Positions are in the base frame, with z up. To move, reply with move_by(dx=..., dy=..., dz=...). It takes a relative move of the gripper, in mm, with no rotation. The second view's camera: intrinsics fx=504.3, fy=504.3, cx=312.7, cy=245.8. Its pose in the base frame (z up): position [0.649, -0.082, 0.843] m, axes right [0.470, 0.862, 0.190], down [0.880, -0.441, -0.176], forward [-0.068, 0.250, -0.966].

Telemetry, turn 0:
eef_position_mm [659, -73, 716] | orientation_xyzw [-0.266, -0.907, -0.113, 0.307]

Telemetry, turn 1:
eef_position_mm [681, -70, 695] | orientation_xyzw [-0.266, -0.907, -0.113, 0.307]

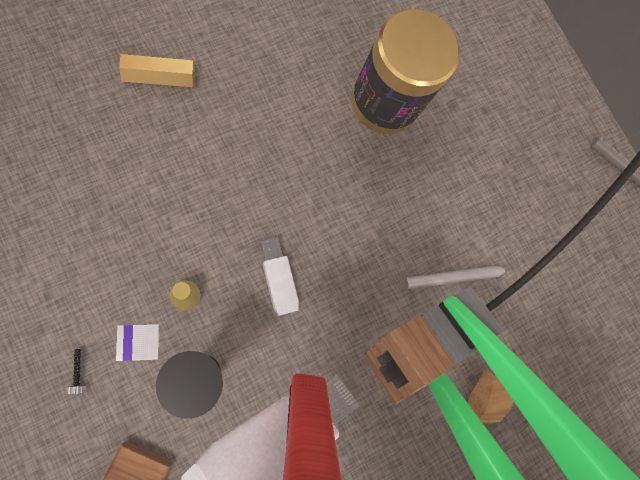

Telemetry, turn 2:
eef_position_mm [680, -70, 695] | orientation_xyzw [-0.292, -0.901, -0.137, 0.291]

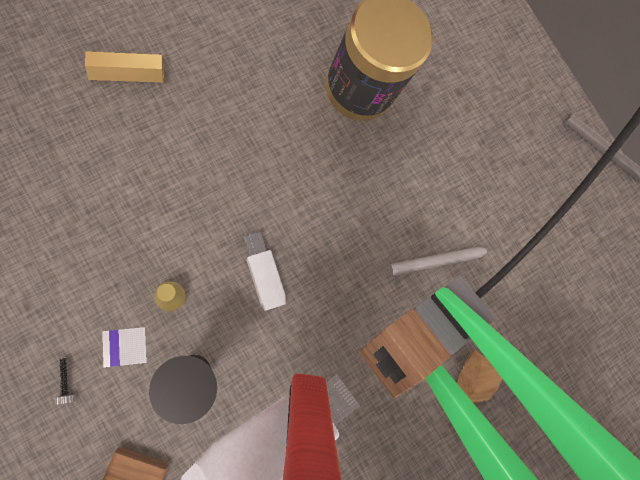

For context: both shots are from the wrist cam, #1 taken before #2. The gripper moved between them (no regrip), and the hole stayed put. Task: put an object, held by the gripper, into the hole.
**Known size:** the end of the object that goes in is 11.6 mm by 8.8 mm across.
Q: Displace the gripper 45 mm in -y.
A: move_by(dx=0, dy=-45, dz=0)
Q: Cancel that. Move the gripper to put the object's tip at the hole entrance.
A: move_by(dx=2, dy=20, dz=-9)
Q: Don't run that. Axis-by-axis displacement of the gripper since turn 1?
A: [-1, 0, 0]
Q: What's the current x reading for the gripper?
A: 680
